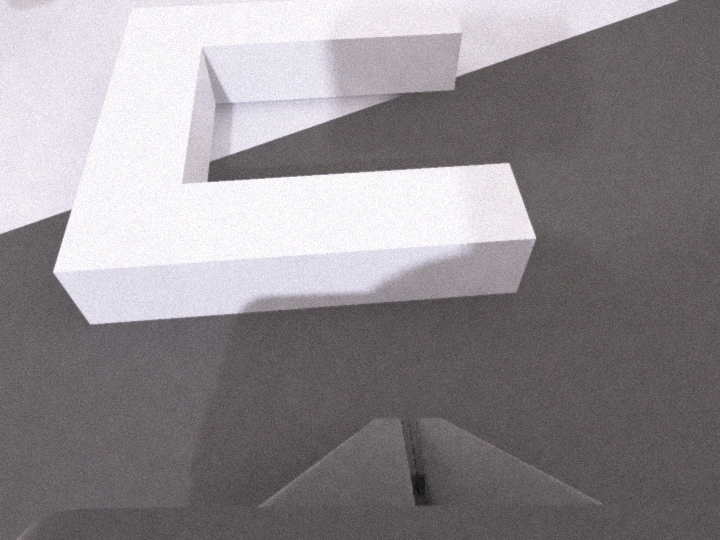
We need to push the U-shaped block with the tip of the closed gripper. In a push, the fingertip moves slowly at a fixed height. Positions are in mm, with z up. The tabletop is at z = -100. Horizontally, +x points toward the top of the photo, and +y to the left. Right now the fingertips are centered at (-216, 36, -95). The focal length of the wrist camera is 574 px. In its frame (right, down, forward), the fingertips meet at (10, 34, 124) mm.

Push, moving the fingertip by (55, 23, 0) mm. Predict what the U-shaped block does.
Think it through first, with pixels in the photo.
The push goes from (408, 426) to (312, 232).
In the photo, it goes mostly up.
The center of mass is at (267, 133). Projected to the push's height, it's at (270, 149).
The push's line passes through the center of mass.
Pushing up, through the center of mass, slides it with almost no turn.
Answer: It slides along with almost no turn.

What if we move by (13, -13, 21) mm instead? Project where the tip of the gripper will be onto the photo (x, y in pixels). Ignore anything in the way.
(477, 326)
